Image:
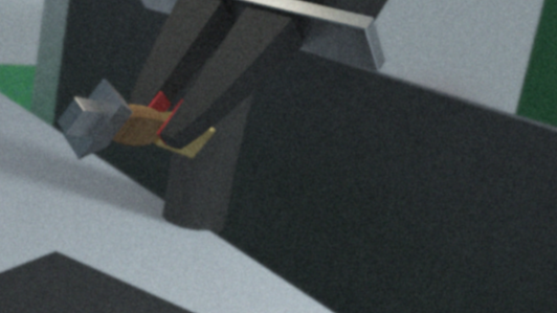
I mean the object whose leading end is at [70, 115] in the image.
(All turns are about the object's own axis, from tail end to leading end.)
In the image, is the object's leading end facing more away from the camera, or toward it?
toward

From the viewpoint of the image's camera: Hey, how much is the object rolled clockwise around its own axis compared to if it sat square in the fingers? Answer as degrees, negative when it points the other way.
27
